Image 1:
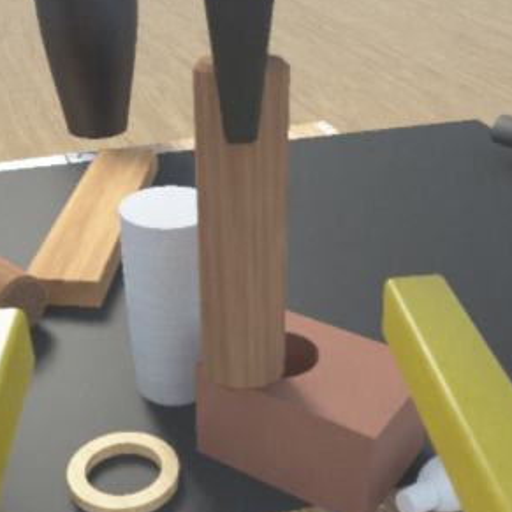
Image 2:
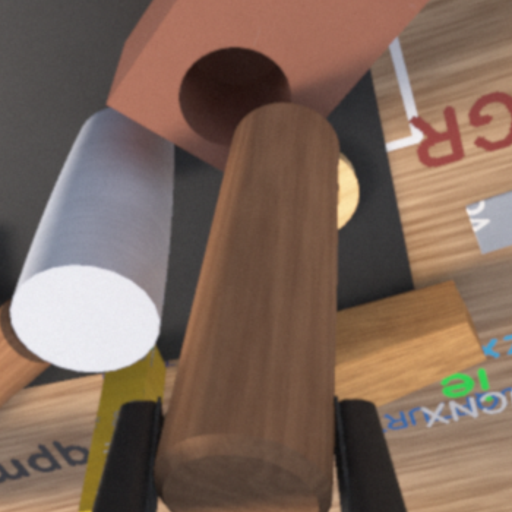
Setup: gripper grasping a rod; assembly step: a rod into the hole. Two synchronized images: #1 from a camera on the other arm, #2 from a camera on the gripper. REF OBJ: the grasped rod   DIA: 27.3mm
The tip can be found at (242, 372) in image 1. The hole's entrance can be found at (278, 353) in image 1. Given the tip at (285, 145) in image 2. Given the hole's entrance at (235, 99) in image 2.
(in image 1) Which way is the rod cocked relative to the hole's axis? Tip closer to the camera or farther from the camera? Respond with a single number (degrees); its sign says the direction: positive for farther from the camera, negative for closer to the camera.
-7
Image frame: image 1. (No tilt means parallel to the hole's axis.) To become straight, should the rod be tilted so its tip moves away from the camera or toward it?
It should be tilted so its tip moves away from the camera.
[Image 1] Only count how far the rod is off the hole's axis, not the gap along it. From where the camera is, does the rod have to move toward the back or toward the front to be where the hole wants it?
back
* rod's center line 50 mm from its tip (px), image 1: (242, 228)
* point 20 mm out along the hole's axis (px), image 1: (280, 303)
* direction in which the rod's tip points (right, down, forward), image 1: [0.01, 0.90, 0.44]
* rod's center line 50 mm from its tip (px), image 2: (268, 277)
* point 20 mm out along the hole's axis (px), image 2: (234, 141)
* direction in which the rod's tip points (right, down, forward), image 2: [0.13, -0.57, 0.82]
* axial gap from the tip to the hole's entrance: 1.5 mm
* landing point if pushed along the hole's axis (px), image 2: (285, 142)
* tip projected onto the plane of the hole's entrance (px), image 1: (242, 376)
